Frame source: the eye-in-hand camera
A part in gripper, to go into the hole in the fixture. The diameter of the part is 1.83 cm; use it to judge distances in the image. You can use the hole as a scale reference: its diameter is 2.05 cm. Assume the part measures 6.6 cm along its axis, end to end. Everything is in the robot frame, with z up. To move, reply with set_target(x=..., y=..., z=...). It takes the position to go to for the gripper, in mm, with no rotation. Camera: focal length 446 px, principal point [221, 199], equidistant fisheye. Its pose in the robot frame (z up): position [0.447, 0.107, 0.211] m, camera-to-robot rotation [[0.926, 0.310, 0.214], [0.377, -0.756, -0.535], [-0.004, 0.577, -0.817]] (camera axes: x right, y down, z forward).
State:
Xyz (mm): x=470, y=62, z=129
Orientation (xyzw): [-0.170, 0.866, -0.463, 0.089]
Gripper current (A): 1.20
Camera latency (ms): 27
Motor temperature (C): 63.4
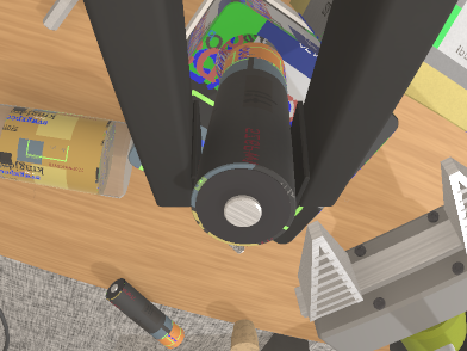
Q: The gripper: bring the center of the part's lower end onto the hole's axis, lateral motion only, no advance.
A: set_target(x=469, y=61, z=129)
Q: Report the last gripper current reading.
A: 1.20 A
